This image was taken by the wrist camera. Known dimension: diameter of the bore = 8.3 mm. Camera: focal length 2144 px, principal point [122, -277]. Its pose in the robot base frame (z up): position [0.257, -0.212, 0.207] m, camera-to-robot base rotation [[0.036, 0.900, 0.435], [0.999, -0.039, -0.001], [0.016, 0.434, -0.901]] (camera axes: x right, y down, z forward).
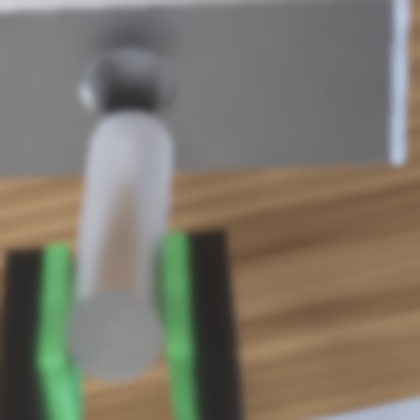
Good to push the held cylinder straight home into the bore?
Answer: No. Swing the held cylinder's rear end 3° to the right and 16° away from the viewer, pivoting on its tip. Move the held cylinder 0.7 mm toward the viewer. Then guide it straight in.

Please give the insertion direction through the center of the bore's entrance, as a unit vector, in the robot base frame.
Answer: [0.00, 0.00, -1.00]

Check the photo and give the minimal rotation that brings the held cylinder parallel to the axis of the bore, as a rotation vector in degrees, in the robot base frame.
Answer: [-3, 16, 0]

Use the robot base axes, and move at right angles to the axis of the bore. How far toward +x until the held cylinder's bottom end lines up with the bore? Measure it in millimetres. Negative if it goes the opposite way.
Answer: -0.7

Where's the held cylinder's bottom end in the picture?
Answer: [131, 150]

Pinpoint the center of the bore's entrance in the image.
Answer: [129, 88]

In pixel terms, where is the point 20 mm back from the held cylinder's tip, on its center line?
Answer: [123, 235]

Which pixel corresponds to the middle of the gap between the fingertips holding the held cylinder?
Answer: [122, 289]

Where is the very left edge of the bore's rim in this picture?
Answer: [87, 89]

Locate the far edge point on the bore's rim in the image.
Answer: [130, 122]

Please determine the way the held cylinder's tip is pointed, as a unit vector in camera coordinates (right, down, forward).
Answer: [0.04, -0.17, 0.98]

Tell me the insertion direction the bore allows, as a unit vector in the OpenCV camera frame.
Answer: [-0.02, -0.43, 0.90]

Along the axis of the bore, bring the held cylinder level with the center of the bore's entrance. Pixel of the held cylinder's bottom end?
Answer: [129, 94]

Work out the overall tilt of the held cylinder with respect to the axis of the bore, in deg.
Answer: 16
